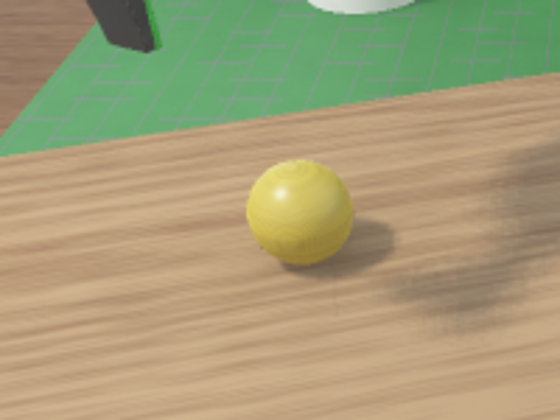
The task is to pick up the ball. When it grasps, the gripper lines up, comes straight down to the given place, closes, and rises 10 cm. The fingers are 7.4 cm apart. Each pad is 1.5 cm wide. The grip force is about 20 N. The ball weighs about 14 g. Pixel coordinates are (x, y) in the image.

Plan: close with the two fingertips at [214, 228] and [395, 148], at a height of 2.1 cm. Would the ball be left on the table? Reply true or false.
false
